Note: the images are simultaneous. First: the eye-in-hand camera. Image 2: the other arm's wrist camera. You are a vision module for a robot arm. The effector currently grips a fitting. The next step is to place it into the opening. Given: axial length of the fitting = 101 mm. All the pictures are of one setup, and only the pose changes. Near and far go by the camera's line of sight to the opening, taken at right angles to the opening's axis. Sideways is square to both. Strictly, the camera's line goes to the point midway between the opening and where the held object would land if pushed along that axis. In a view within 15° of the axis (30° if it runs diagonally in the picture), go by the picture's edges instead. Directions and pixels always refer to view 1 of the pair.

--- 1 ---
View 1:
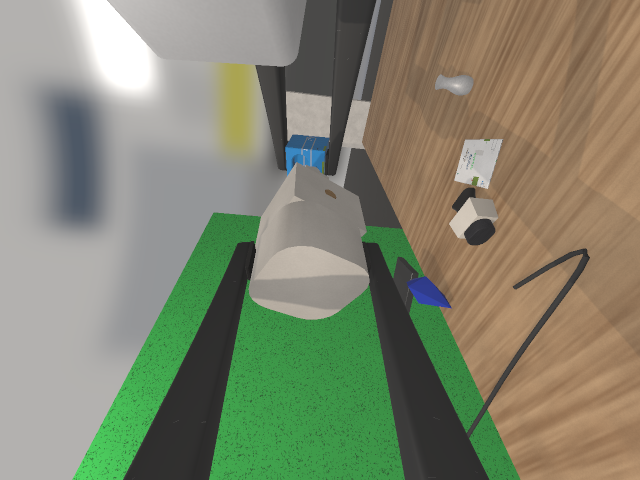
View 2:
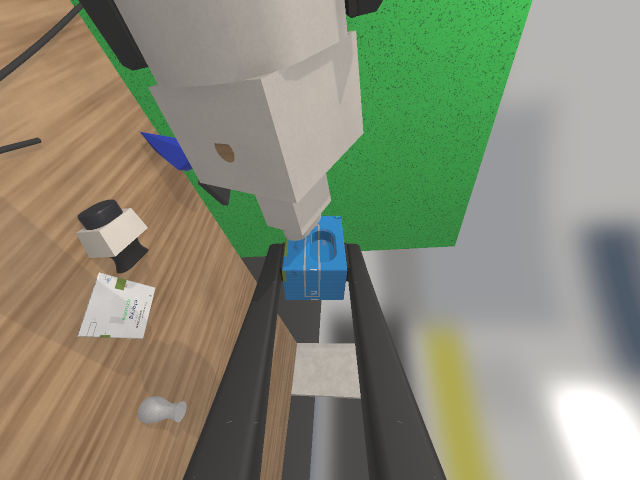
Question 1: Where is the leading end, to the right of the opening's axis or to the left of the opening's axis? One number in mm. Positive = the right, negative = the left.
+8.5
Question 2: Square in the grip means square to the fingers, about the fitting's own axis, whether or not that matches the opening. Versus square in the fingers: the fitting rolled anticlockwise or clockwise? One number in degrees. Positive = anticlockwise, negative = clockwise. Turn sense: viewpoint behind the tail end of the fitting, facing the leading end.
-31
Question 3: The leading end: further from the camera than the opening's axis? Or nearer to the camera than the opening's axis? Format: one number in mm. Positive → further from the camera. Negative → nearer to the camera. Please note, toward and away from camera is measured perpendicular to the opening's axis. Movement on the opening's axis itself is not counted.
-3.3
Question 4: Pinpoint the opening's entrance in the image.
(300, 168)
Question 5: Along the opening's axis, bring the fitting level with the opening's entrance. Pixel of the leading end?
(311, 169)

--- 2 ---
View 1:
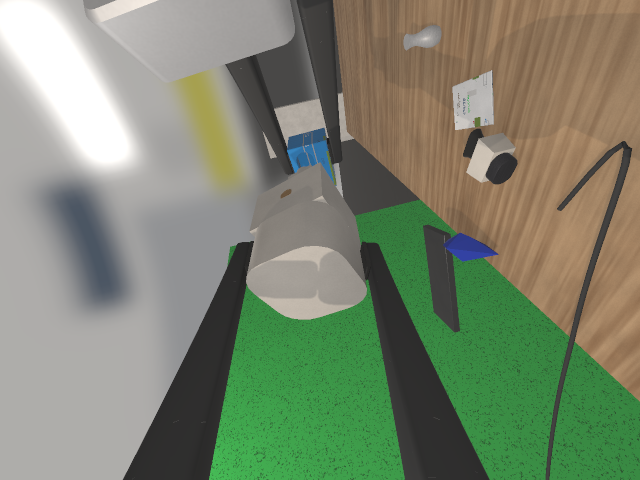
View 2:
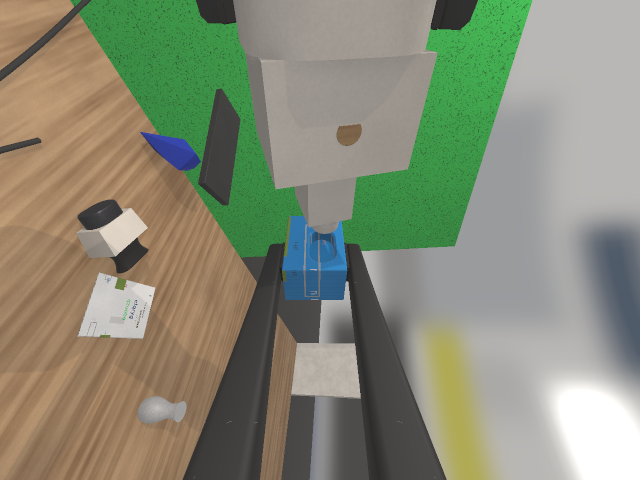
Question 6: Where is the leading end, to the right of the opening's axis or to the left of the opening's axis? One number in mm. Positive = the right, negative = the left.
+1.0
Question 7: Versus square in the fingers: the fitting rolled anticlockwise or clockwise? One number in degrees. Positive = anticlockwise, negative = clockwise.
+32
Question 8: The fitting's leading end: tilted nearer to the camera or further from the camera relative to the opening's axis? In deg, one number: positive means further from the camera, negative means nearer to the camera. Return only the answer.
0
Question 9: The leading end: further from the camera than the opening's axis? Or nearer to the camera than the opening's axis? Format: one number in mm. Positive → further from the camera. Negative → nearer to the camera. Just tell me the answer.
+1.6
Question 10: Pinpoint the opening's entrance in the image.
(307, 166)
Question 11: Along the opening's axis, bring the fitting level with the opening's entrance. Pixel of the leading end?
(308, 168)

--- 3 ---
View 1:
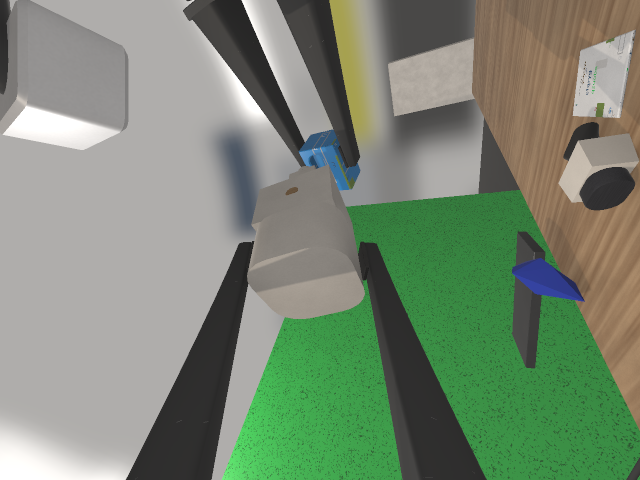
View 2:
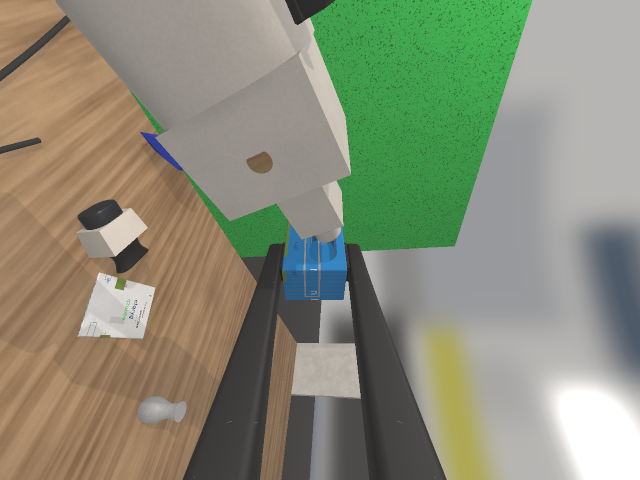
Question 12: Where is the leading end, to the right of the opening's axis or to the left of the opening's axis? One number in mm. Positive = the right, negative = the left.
-3.3
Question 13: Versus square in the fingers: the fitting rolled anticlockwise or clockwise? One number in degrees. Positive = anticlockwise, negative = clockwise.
+23
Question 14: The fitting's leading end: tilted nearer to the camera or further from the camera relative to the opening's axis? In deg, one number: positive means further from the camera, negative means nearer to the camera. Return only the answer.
+20
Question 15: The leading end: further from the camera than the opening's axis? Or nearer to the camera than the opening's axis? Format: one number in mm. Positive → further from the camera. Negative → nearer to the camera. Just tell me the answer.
+1.5
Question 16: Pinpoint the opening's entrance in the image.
(319, 168)
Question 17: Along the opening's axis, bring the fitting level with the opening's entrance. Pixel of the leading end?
(315, 167)

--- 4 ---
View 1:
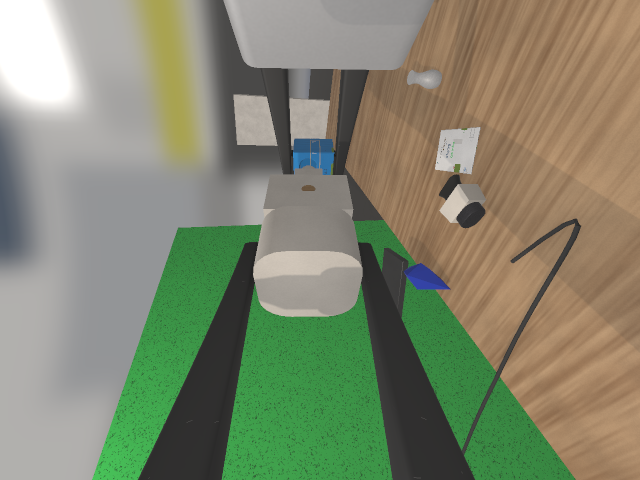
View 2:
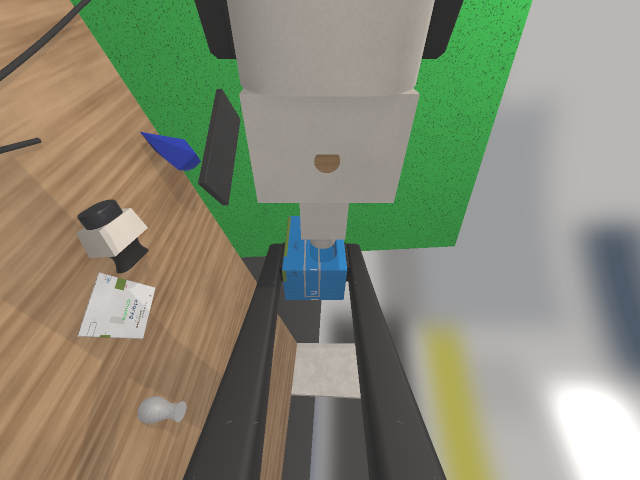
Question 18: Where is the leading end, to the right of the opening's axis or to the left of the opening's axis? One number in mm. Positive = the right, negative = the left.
0.0
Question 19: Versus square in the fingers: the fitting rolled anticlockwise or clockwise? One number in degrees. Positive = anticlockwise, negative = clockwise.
0
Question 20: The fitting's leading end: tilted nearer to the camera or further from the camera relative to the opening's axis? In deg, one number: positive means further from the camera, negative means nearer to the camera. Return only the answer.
0
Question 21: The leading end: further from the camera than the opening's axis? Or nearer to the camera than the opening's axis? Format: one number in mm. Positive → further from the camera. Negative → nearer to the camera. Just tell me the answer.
0.0
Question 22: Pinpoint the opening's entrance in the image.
(308, 172)
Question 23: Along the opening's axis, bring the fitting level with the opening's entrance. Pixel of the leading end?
(308, 172)

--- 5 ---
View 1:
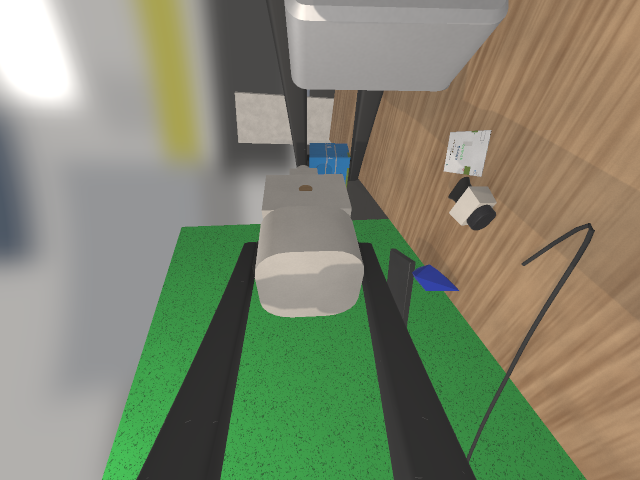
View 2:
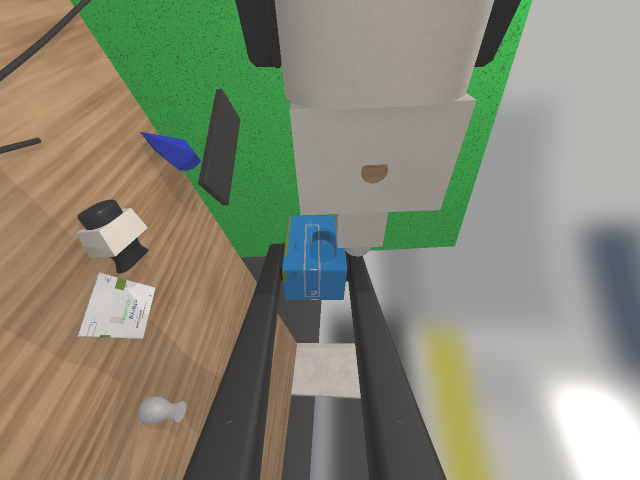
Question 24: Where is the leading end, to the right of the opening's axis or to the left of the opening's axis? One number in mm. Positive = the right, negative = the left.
-16.2
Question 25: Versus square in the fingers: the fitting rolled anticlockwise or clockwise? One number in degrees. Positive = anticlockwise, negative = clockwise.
0
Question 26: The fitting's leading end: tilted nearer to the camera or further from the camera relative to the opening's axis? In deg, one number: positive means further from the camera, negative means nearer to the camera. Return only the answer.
0
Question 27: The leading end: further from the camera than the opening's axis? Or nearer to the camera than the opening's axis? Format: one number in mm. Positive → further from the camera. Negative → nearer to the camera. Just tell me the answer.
-4.2
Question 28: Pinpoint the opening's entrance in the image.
(324, 177)
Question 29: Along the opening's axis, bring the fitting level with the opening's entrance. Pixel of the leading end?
(303, 173)

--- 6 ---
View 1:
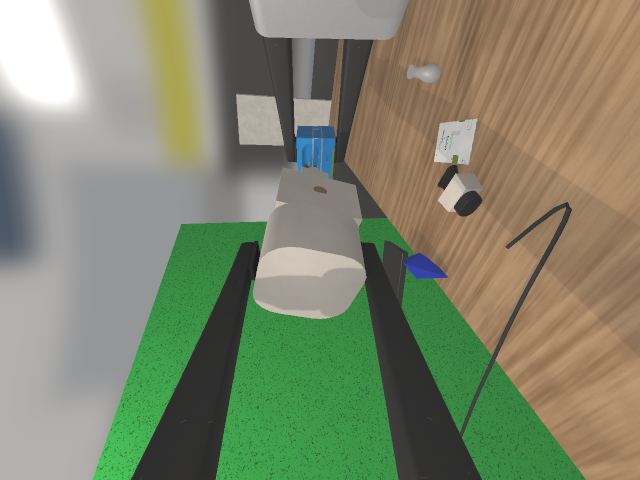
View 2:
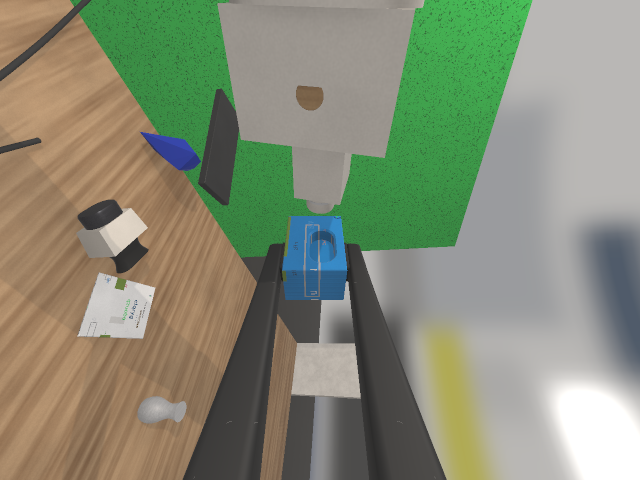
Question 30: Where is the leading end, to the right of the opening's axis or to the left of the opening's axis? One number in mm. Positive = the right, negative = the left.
0.0
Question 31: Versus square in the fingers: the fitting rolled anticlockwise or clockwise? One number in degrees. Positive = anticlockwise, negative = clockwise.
-14
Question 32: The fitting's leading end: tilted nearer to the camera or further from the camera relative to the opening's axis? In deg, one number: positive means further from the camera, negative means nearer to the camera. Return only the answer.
0
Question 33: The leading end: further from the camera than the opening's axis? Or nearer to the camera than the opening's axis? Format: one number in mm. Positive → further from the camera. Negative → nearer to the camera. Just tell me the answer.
+4.5
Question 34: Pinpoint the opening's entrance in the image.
(311, 158)
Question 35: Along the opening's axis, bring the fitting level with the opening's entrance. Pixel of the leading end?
(311, 163)
